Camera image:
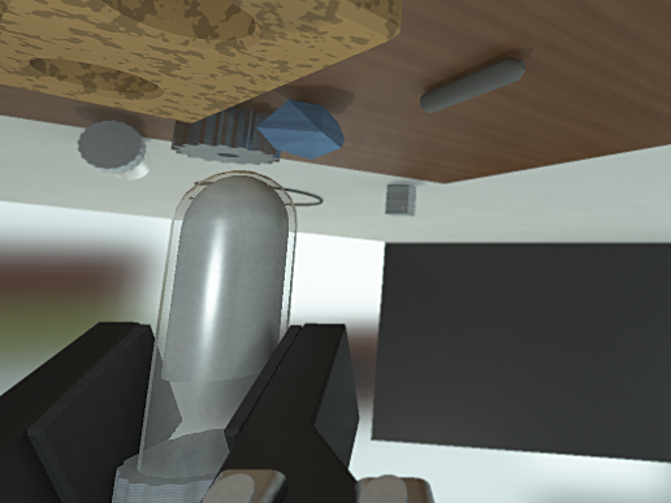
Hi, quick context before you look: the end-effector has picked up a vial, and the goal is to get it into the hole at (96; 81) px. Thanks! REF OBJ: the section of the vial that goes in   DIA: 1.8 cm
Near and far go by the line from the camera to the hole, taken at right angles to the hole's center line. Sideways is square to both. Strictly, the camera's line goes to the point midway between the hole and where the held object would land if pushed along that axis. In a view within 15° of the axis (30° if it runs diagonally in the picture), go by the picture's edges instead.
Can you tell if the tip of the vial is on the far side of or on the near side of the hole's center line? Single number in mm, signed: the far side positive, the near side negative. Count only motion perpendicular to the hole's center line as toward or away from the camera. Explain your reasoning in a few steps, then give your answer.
Leading end at (243, 172), hole at (96, 81)
Gap along the axis ≈ 18.7 mm
Pushed straight in, it lands at (257, 67)
Its miss has a component of 44.3 px to the near side
Scale that way ≈ 1.66 px/mm
Offset = 44.3 / 1.66 = 26.7 mm
Answer: -26.7
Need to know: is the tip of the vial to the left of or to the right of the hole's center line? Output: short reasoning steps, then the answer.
Leading end at (243, 172), hole at (96, 81)
Gap along the axis ≈ 18.7 mm
Pushed straight in, it lands at (257, 67)
Its miss has a component of 156.4 px right
Scale that way ≈ 6.75 px/mm
Offset = 156.4 / 6.75 = 23.2 mm
Answer: right
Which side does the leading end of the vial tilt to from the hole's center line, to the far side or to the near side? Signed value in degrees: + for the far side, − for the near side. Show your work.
Leading end at (243, 172)
30 mm back along its center line: (222, 361)
If it were straight, that would be at (218, 362)
The difference has a component of 0.3 px to the far side
At about 1.32 px/mm, that's 0.3 / 1.32 = 0.2 mm
Its rear end leans asin(0.2 / 30) = 0° that way
Answer: 0
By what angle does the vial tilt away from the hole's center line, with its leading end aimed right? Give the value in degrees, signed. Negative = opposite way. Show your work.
Leading end at (243, 172)
30 mm back along its center line: (222, 361)
If it were straight, that would be at (218, 362)
The difference has a component of 5.0 px right
At about 7.51 px/mm, that's 5.0 / 7.51 = 0.7 mm
Its rear end leans asin(0.7 / 30) = 1° that way, so its leading end points left
Answer: -1
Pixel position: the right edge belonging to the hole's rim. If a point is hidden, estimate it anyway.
(157, 92)
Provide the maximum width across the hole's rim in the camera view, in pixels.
131
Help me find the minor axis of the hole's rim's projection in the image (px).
27
